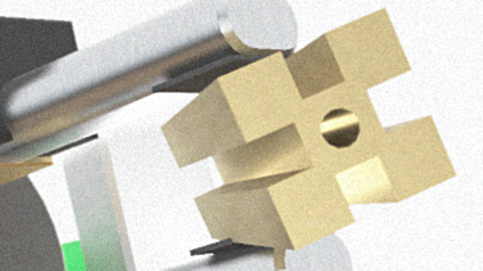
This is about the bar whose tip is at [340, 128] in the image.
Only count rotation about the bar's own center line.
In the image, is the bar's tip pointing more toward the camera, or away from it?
Toward
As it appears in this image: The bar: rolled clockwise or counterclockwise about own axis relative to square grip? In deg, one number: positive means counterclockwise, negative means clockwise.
13
